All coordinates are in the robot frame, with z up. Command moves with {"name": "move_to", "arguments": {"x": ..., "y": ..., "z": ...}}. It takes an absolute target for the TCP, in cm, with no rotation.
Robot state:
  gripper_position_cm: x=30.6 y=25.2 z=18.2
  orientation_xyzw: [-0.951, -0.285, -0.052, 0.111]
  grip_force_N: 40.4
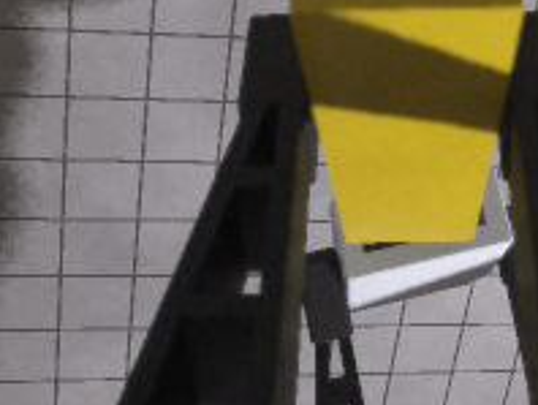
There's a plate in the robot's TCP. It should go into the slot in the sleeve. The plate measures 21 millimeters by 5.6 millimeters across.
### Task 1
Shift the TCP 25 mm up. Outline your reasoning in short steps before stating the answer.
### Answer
Now at x=30.6 y=25.2 z=18.2
Move by x=0.0 y=0.0 z=2.5
x: 30.6 + 0.0 = 30.6
y: 25.2 + 0.0 = 25.2
z: 18.2 + 2.5 = 20.7
=> {"name": "move_to", "arguments": {"x": 30.6, "y": 25.2, "z": 20.7}}
